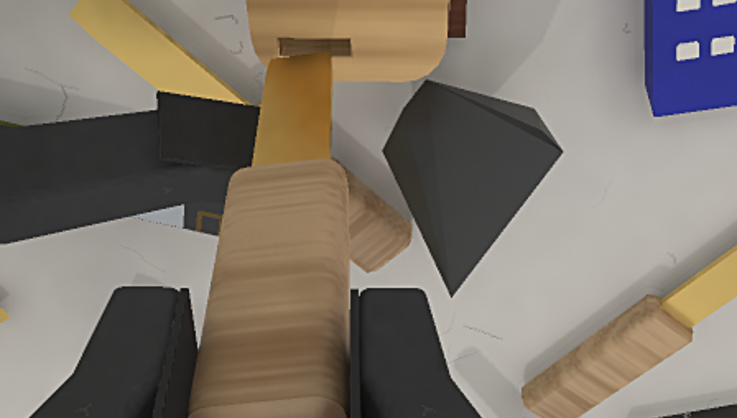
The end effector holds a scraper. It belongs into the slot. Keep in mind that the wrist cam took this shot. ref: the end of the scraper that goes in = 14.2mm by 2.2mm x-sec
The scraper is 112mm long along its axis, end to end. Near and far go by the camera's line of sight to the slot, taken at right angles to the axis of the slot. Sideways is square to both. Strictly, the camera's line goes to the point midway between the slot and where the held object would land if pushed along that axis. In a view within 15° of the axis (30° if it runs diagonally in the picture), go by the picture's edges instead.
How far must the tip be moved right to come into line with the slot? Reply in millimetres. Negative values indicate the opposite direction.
2.2
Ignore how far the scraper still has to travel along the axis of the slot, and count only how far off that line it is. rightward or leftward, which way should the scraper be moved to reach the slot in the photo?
rightward
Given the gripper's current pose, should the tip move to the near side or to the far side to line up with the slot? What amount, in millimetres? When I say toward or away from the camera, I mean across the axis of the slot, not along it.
1.8 mm to the near side
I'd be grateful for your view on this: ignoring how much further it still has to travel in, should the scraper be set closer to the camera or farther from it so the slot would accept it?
closer
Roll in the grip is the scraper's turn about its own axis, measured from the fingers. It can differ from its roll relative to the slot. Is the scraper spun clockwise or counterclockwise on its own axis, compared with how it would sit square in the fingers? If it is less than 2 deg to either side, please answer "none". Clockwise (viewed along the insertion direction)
Counterclockwise
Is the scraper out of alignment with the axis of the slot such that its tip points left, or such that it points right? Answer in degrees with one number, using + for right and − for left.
-6
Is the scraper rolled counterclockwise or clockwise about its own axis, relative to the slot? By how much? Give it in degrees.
5 deg counterclockwise
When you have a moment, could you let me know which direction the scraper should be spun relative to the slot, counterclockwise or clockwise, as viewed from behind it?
Clockwise
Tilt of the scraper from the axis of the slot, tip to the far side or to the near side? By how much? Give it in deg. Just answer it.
3 deg to the far side
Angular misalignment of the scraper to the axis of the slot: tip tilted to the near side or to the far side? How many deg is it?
3 deg to the far side
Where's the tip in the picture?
(301, 57)
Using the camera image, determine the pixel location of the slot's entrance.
(314, 48)
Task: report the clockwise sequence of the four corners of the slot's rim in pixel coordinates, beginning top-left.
(277, 38), (350, 39), (351, 57), (279, 56)
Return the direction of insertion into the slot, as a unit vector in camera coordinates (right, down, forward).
[0.10, -0.68, 0.73]
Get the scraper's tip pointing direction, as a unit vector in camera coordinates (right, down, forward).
[-0.02, -0.68, 0.74]
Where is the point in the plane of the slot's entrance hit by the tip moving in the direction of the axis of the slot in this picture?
(303, 51)
